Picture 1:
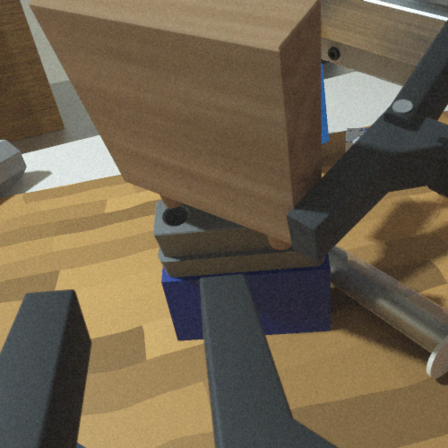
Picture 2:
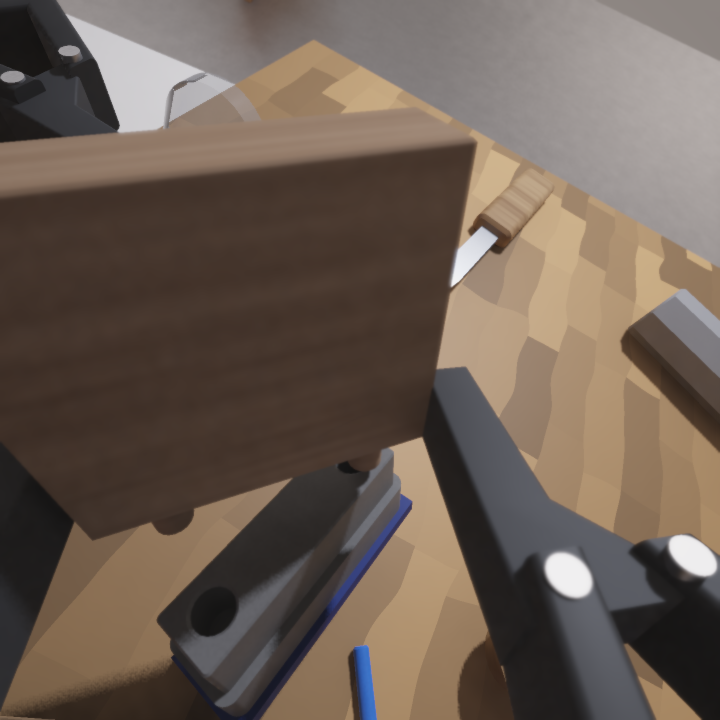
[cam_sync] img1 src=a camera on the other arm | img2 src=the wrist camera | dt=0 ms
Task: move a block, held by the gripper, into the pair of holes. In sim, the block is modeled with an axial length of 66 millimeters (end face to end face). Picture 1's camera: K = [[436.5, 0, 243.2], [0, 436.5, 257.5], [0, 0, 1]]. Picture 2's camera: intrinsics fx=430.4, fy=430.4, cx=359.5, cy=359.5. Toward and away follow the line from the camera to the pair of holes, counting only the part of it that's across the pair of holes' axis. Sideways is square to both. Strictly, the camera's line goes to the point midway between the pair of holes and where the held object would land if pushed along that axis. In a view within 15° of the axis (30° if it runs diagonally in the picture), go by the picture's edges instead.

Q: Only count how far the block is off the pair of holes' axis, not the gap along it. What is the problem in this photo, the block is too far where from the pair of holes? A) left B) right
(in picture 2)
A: A
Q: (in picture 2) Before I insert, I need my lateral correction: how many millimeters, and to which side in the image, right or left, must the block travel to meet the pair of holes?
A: 1 mm, right
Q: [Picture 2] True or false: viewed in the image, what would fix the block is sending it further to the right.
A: True
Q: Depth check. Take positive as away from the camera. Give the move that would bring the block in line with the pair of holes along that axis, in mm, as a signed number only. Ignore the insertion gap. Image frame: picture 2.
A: -7
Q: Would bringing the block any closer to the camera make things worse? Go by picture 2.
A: No
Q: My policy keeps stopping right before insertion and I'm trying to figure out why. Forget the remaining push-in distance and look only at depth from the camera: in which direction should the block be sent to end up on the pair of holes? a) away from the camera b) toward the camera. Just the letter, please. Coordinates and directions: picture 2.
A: b
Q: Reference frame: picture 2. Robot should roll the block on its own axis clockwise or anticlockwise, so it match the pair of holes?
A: anticlockwise
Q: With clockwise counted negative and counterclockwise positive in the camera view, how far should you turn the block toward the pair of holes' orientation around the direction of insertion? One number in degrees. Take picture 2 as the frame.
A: +31.5°
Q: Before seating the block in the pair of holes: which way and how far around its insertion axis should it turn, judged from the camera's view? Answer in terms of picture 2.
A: counterclockwise 31.5°
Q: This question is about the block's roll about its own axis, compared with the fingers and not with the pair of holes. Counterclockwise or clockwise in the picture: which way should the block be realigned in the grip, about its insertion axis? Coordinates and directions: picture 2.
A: clockwise
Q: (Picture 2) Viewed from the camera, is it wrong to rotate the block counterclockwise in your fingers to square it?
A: Yes
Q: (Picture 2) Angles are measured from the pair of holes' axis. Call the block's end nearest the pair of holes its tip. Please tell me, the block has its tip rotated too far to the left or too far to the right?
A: Too far to the left.
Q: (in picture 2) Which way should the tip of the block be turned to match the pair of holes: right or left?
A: Right
